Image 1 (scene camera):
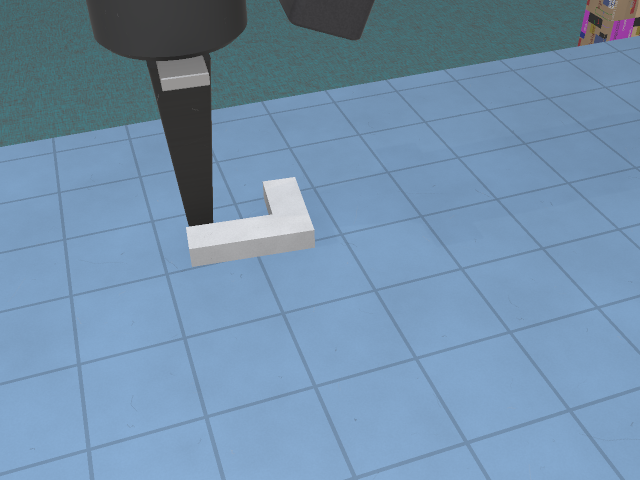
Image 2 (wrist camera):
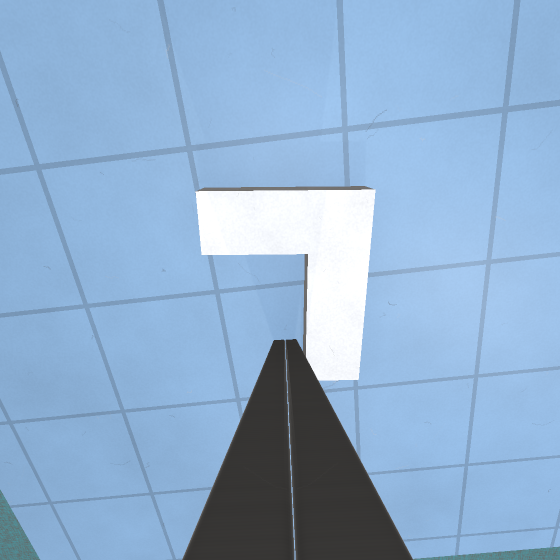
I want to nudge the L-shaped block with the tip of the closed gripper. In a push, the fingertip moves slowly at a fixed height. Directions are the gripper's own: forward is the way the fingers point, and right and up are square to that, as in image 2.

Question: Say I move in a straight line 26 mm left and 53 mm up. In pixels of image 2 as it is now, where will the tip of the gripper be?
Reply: [200, 220]

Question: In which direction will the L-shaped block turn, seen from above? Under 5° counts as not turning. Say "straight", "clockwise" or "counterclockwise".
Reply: clockwise

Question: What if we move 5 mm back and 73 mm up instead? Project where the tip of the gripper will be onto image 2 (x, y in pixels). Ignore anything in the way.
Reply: [276, 150]
